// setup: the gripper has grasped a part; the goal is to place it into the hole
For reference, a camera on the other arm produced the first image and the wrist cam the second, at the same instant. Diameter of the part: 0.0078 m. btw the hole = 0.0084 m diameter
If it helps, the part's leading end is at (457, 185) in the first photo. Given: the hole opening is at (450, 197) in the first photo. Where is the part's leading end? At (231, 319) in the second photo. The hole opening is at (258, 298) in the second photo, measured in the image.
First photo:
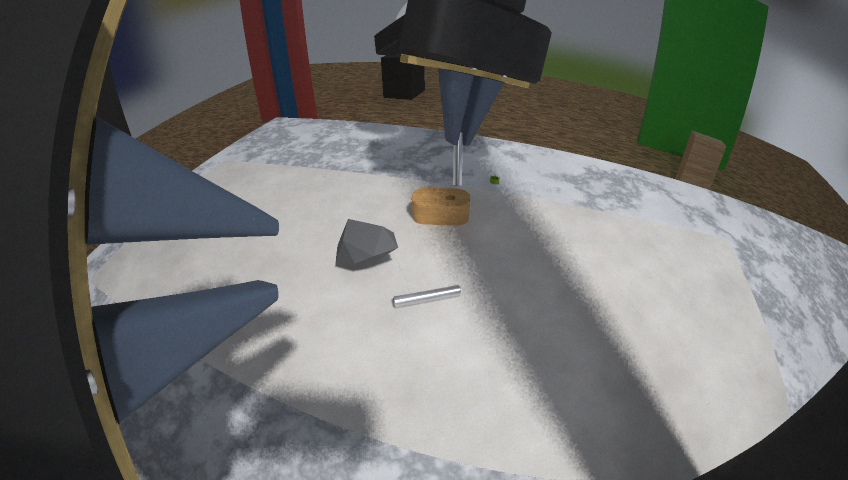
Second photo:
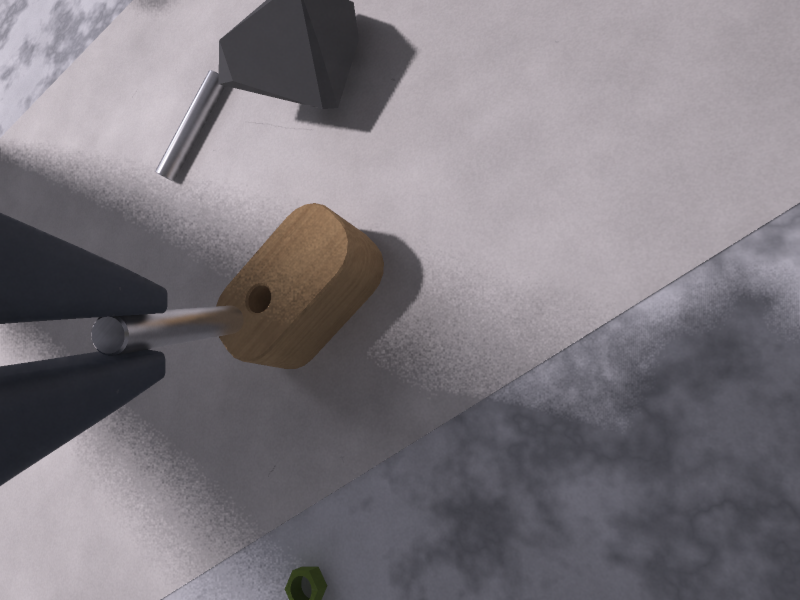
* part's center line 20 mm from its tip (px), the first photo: (457, 162)
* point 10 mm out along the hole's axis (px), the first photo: (450, 187)
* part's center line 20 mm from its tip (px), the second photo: (189, 324)
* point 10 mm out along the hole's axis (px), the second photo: (234, 290)
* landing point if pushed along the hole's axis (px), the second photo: (253, 325)
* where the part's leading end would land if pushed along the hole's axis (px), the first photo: (457, 194)
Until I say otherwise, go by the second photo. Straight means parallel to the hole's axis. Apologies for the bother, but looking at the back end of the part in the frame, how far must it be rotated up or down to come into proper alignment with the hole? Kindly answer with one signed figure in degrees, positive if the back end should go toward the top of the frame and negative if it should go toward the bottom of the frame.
+10°
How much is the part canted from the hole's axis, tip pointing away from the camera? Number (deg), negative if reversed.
19
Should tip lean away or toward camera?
toward
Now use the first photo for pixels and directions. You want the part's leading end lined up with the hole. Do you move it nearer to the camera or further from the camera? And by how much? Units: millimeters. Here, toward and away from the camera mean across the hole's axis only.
nearer, 5.3 mm
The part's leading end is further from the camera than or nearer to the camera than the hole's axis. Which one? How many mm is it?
further, 5.3 mm
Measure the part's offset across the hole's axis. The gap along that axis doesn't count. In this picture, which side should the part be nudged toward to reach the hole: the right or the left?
It should be nudged toward the left.
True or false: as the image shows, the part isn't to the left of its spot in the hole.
True
